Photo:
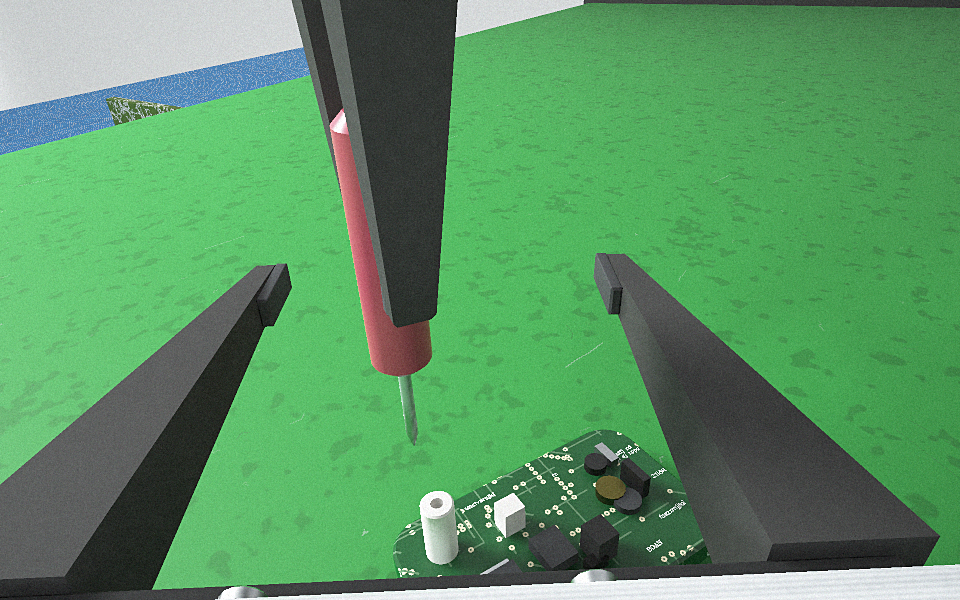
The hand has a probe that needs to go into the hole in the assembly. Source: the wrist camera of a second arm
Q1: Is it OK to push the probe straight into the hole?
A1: No. Tilt the probe's rear end 2.7 degrees further from the camera, pivoting on its lower end. Move the probe 3.1 mm to the right. Then slide it straight in.
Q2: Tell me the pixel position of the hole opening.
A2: (436, 503)
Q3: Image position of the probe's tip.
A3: (414, 445)
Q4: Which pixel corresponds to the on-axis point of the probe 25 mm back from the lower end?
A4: (400, 347)
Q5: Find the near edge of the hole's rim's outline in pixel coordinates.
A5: (437, 508)
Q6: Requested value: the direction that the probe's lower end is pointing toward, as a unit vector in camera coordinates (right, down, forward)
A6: [0.03, 0.83, 0.55]
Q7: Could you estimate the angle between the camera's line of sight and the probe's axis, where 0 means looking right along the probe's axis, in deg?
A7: 43.1 degrees
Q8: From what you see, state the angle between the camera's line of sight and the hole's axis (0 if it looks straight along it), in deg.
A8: 40.4 degrees
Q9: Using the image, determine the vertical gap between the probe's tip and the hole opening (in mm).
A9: 18.5 mm
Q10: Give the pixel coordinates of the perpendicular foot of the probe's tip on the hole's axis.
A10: (429, 441)
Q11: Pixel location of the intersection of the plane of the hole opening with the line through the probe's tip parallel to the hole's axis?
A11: (422, 507)
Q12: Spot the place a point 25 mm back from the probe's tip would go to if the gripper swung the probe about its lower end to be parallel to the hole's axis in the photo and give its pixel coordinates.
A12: (400, 344)
